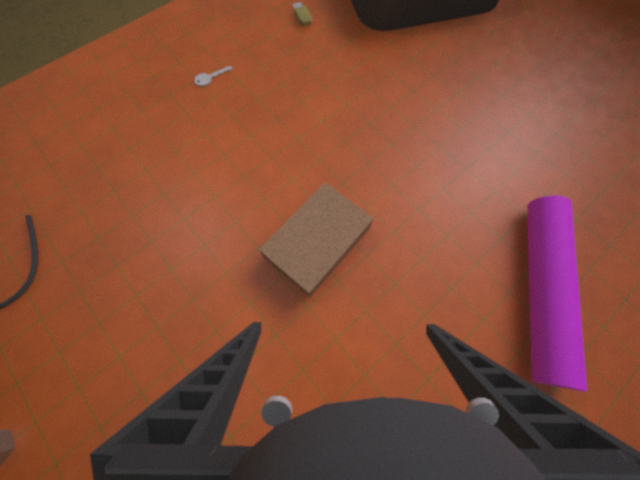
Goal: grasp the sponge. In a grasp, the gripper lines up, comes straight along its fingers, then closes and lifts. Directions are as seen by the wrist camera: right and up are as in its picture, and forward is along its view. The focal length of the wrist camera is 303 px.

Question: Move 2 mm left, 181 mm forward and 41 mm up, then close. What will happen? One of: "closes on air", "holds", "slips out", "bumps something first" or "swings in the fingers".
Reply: bumps something first

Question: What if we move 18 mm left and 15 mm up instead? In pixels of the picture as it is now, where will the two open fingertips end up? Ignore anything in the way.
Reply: (217, 291) and (382, 293)

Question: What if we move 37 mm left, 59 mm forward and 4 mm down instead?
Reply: (219, 306) and (331, 307)
